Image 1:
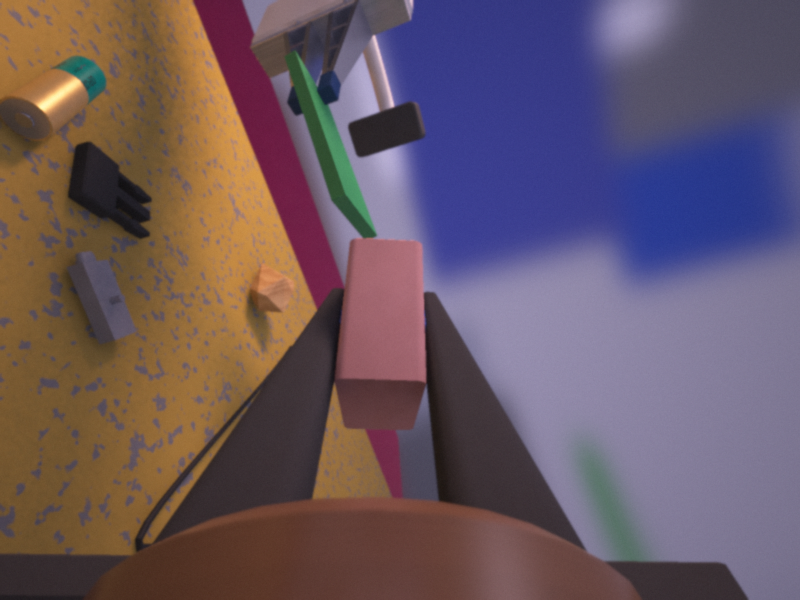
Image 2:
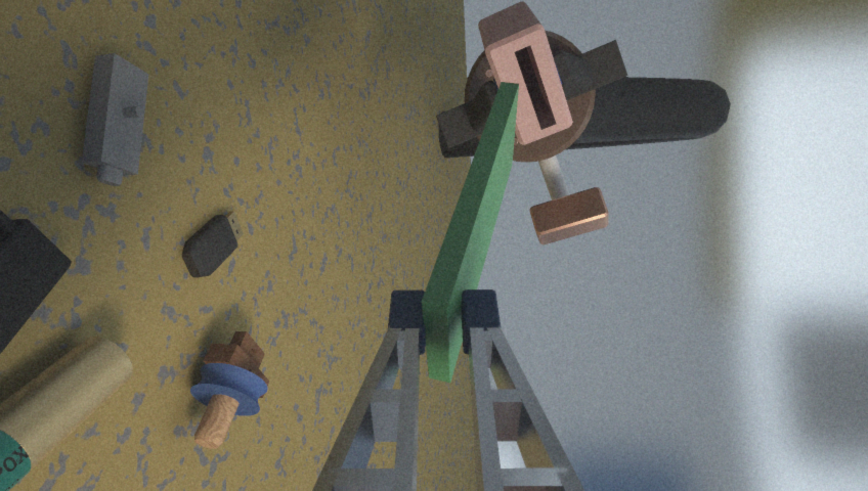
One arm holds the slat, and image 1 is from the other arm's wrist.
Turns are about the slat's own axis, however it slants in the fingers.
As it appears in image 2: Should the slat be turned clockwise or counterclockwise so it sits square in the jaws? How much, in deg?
2 deg clockwise
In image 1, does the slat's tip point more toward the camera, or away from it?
toward
